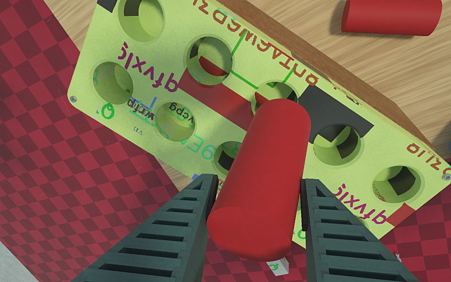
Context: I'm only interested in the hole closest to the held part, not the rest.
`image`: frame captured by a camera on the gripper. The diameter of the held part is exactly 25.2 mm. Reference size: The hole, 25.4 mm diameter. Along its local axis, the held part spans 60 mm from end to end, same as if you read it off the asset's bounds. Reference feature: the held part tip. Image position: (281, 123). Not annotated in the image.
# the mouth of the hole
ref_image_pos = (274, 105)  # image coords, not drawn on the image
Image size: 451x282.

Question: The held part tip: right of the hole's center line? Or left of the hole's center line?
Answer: Right

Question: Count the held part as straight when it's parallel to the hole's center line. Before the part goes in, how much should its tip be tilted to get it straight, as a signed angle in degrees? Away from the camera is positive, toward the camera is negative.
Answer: +13°

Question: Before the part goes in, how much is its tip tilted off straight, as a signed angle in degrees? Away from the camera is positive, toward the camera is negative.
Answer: -13°

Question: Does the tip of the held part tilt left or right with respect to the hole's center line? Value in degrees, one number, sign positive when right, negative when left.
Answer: 10

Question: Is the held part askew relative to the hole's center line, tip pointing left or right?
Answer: Right

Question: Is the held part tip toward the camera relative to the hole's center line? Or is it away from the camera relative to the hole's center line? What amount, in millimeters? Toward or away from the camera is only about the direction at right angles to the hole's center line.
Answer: Toward, 1 mm
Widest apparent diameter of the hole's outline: 47 px
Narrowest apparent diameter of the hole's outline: 45 px
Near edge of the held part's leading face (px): (280, 98)
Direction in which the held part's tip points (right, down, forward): [0.32, -0.60, 0.74]
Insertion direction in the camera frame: [0.17, -0.41, 0.90]
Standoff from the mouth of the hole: 29 mm
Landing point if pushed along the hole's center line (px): (281, 104)
